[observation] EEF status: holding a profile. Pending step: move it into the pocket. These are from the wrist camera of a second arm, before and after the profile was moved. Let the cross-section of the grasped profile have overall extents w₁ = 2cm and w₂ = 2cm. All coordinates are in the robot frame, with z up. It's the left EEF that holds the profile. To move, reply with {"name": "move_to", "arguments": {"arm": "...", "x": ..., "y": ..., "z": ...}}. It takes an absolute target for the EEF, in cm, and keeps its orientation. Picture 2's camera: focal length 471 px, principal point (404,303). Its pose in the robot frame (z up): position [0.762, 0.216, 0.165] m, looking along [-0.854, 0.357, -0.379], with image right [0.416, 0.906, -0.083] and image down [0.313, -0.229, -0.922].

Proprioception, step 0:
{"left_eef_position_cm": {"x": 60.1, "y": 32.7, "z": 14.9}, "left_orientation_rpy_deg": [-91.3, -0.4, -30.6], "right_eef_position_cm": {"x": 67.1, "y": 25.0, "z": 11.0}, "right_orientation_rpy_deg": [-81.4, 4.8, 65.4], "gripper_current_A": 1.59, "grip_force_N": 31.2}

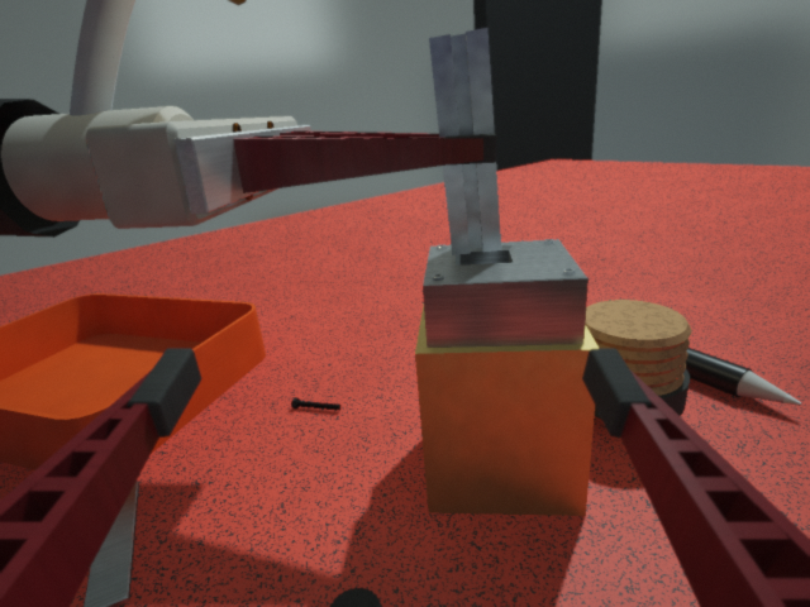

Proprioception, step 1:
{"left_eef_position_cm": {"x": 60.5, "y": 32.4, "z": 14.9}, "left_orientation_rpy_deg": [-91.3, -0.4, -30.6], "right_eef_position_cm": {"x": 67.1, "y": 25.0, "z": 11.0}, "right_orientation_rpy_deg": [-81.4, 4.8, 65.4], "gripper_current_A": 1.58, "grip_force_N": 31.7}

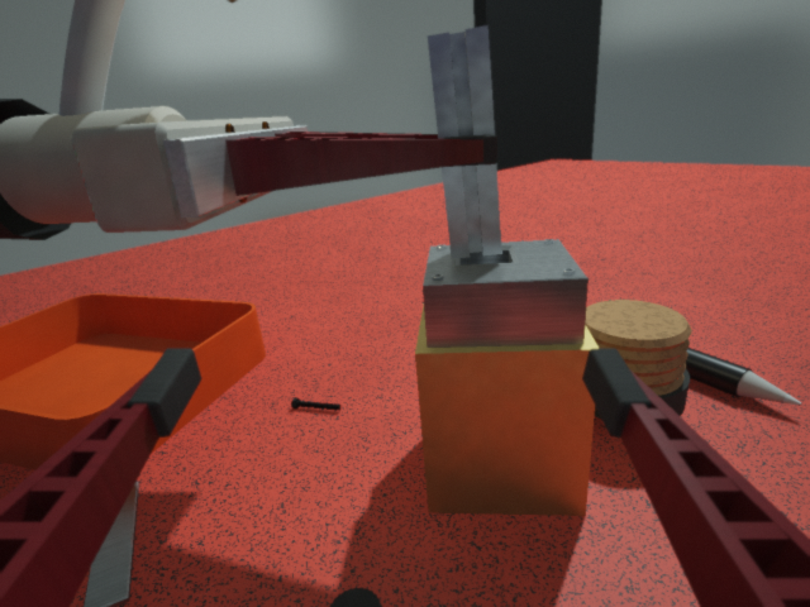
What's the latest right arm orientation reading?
[-81.4, 4.8, 65.4]
